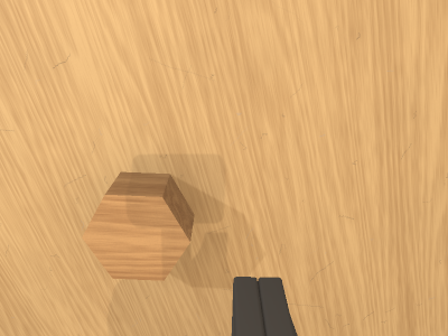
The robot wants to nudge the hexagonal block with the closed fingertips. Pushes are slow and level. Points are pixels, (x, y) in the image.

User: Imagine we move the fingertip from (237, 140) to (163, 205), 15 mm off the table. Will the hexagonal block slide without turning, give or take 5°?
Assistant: Yes
